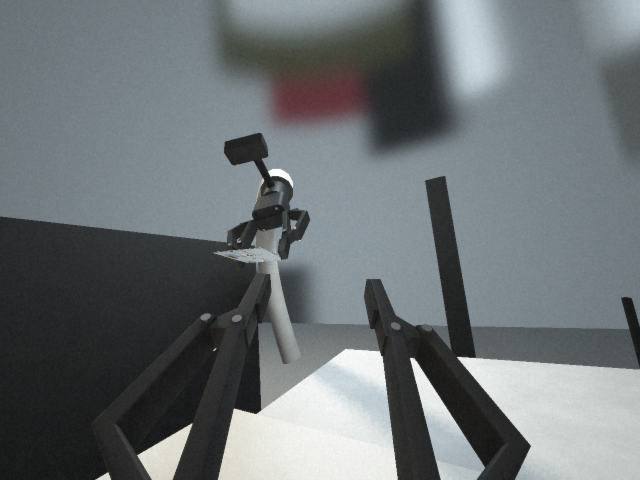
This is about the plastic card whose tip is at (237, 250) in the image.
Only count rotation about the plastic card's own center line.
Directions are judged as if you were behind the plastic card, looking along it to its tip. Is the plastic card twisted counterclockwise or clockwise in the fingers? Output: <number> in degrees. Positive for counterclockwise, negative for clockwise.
8
